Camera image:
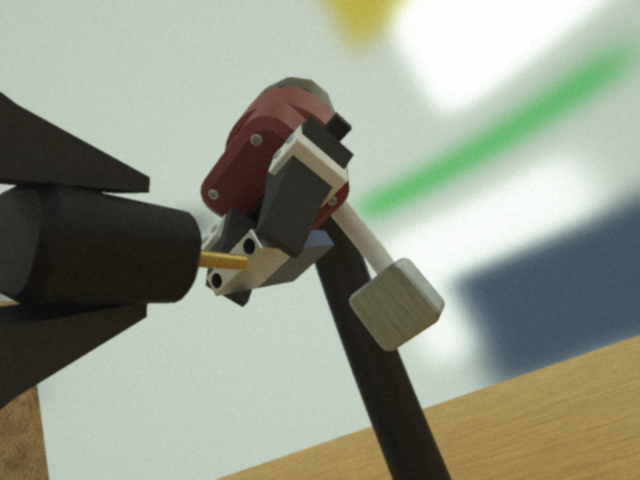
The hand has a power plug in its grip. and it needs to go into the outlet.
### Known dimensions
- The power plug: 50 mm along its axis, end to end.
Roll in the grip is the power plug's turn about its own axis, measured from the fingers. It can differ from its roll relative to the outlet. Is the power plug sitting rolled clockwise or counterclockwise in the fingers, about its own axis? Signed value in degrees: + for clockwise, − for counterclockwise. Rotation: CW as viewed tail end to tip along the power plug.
0

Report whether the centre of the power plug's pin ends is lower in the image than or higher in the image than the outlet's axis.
Higher

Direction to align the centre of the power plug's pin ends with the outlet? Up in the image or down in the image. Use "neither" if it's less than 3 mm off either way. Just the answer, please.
neither

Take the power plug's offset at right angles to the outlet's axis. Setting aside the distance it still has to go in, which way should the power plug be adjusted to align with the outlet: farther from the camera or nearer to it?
Farther

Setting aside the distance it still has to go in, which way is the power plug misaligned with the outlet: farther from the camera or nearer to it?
Nearer

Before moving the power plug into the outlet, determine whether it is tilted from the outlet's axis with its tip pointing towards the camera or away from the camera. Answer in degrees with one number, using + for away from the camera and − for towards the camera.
-1

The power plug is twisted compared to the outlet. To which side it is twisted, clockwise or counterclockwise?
Clockwise

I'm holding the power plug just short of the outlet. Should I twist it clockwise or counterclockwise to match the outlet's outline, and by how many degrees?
Counterclockwise, 41 degrees.

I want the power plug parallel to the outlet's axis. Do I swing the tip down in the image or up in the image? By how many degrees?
Up, 8 degrees

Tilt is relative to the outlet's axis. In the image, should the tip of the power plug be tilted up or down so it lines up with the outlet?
up

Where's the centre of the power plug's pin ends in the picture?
[221, 259]

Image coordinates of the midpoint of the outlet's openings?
[232, 264]

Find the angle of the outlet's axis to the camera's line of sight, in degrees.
47 degrees

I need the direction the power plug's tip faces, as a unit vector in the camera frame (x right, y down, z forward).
[0.57, 0.14, 0.81]

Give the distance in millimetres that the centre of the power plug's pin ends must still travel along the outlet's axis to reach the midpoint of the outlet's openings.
6.8 mm

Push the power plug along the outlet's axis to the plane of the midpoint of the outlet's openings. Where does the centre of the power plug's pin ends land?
[238, 258]
